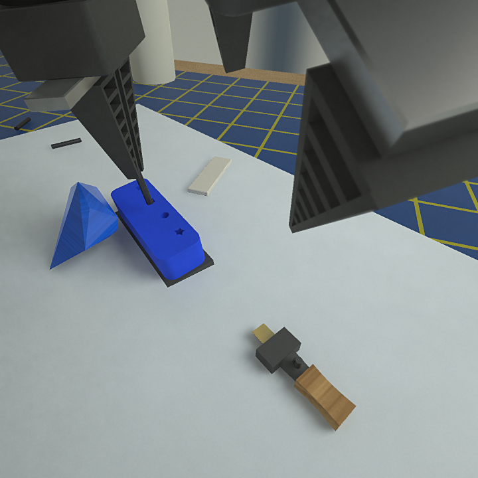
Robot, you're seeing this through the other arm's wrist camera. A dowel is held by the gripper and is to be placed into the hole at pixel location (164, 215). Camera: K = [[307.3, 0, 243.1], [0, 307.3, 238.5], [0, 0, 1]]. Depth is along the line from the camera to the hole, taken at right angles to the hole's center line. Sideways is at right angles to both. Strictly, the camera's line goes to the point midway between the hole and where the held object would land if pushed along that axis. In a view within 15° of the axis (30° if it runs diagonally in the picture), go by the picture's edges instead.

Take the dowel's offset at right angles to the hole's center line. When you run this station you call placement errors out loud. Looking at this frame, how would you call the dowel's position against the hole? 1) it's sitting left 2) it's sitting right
1
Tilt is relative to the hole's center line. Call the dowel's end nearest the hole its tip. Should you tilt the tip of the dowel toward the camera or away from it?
away
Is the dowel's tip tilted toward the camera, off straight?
Yes.
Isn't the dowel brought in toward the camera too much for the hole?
No
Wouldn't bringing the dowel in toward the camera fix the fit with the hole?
Yes
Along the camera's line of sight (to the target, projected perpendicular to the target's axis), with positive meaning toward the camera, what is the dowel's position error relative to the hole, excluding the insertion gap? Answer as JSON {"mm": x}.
{"mm": -9.7}
